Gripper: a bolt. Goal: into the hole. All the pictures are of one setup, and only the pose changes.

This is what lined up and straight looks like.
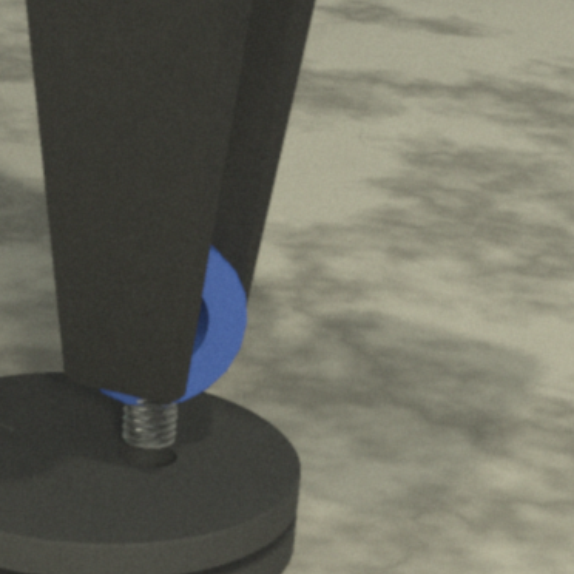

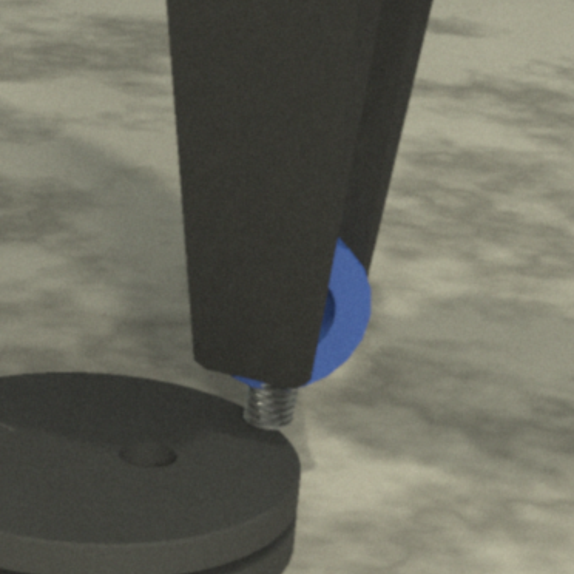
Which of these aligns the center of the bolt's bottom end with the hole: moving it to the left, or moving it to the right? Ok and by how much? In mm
left, 17.7 mm

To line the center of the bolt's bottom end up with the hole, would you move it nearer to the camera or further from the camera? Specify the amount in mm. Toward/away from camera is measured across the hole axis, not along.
nearer, 15.3 mm

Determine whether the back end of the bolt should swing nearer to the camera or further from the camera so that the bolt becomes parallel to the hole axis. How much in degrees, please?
further, 4 degrees

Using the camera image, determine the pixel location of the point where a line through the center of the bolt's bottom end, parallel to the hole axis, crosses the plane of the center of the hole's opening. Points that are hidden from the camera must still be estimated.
(267, 423)

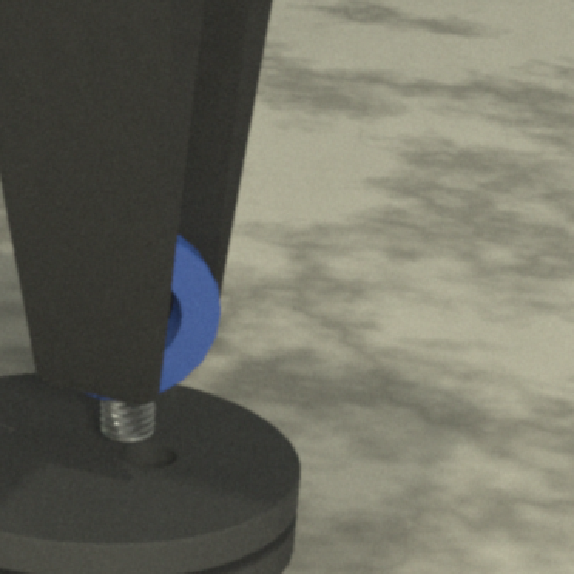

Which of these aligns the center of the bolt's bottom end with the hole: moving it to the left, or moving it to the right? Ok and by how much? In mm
right, 3.1 mm

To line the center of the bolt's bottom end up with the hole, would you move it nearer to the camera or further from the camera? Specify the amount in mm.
further, 2.3 mm

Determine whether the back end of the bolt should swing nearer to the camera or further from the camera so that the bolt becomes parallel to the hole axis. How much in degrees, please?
further, 6 degrees

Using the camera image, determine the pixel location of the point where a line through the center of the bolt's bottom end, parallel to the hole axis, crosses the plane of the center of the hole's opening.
(125, 460)

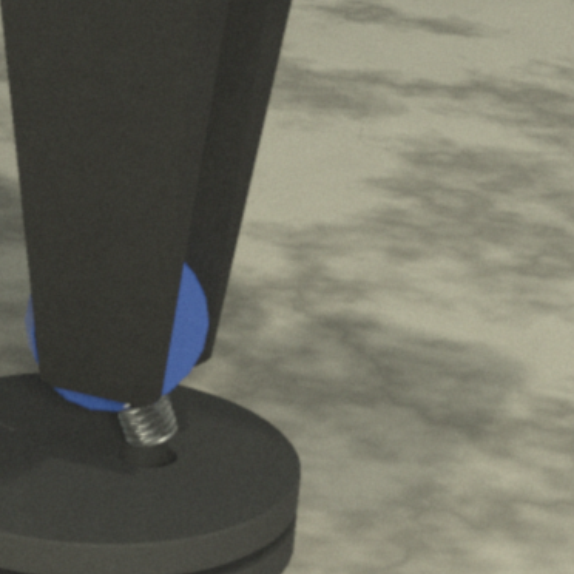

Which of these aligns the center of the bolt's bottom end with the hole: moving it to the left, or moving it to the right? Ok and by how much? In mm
left, 0.5 mm

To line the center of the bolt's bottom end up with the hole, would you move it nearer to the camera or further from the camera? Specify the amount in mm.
nearer, 1.2 mm

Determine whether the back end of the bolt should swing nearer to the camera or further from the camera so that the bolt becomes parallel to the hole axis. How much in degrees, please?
further, 6 degrees

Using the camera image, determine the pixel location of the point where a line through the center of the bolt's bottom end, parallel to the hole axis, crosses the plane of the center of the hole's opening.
(151, 452)

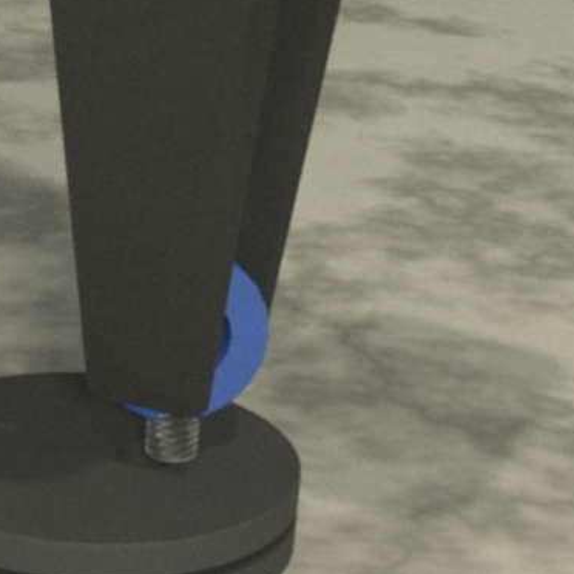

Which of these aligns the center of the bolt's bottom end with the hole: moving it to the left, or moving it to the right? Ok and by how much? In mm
left, 3.4 mm

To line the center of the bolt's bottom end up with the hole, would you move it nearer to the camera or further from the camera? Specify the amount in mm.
nearer, 1.0 mm

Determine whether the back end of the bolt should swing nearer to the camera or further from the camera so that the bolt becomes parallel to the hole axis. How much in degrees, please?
0 degrees

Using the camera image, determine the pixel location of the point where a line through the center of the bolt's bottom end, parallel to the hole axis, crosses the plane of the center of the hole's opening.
(170, 454)

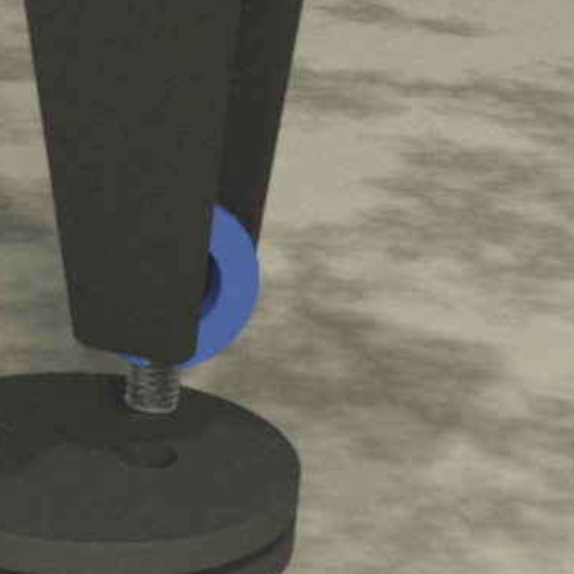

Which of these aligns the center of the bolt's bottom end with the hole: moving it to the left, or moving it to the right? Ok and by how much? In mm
right, 0.1 mm

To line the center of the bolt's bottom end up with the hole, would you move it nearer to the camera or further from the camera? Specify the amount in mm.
further, 0.1 mm

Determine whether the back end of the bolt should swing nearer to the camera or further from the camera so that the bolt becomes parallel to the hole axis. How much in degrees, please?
nearer, 3 degrees

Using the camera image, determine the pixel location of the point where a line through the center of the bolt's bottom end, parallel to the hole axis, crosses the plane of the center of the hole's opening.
(146, 455)

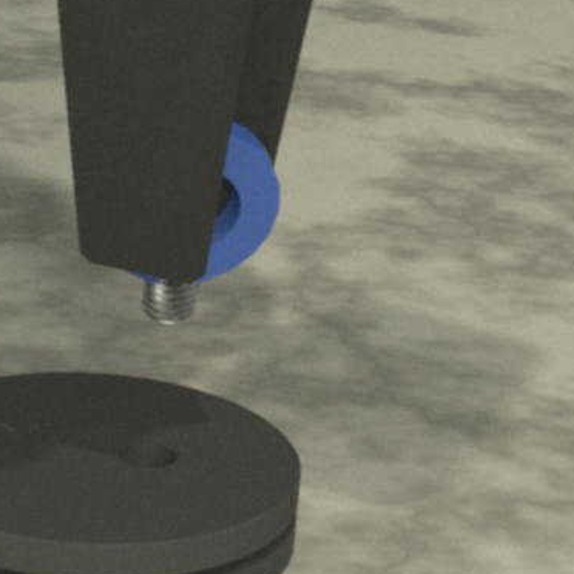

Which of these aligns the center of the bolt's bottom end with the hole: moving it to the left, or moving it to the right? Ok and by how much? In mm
left, 1.4 mm

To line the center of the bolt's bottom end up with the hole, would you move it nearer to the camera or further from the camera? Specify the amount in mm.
nearer, 0.6 mm

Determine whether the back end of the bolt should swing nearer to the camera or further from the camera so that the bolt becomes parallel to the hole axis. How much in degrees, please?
further, 16 degrees

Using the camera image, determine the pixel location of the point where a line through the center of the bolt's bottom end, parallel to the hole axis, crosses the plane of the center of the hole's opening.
(156, 454)

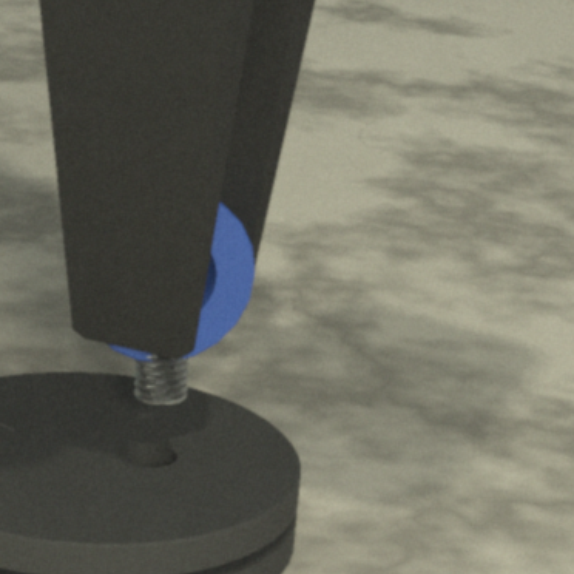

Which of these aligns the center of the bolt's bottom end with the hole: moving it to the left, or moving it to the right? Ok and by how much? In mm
left, 1.3 mm

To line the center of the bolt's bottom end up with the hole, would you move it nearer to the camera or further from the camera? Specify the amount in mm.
nearer, 0.5 mm

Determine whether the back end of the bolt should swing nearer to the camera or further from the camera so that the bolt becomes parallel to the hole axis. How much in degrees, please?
nearer, 1 degree

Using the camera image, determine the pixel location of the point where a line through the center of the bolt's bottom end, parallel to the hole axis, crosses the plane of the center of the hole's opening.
(156, 454)
